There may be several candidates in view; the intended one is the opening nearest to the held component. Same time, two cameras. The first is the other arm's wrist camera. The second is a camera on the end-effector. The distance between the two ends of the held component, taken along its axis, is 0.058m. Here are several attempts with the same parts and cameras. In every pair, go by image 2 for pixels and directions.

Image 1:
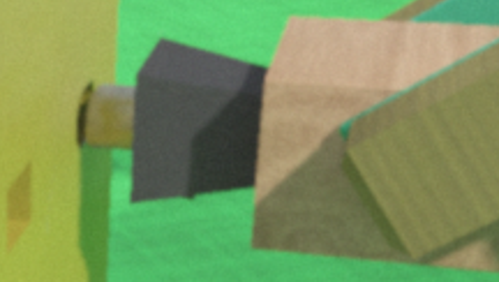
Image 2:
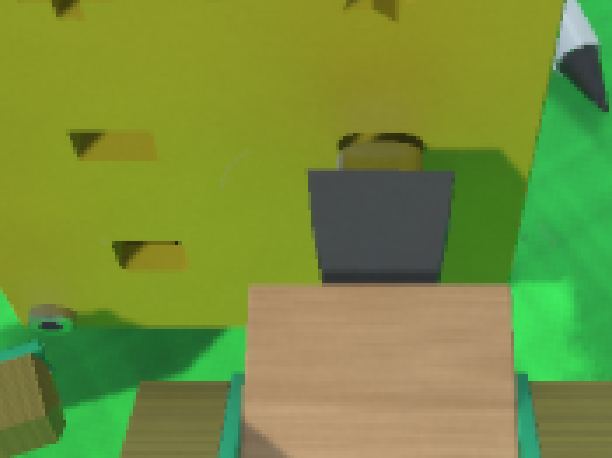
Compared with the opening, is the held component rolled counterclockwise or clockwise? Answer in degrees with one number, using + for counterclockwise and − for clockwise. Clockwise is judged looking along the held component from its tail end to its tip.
0

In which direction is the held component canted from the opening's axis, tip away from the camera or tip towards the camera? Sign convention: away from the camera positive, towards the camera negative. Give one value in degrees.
0

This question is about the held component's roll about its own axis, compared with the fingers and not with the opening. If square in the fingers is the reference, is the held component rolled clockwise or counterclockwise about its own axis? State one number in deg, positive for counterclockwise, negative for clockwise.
0

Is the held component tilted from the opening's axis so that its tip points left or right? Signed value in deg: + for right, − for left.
0
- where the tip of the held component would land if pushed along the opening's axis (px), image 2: (381, 147)

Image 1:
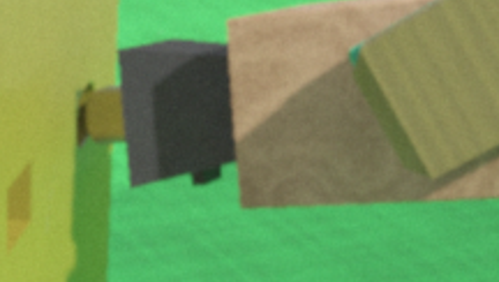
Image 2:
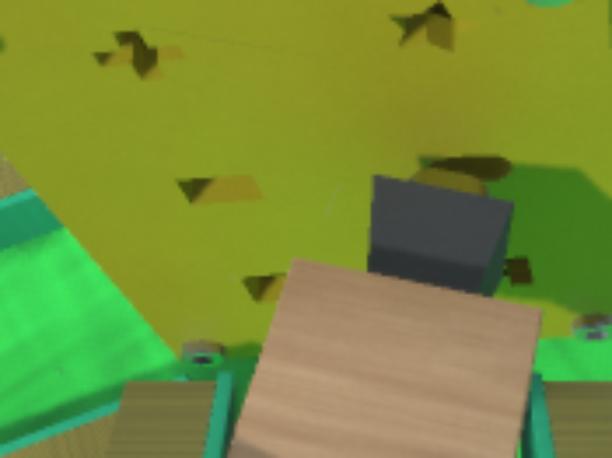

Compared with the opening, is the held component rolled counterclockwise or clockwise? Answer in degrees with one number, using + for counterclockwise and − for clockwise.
-10

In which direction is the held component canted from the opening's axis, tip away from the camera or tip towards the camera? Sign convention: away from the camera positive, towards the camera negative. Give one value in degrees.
11

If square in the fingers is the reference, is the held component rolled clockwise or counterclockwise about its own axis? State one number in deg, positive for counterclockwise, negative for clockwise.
-1

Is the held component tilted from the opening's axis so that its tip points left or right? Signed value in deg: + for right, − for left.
12
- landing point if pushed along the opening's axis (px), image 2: (449, 168)
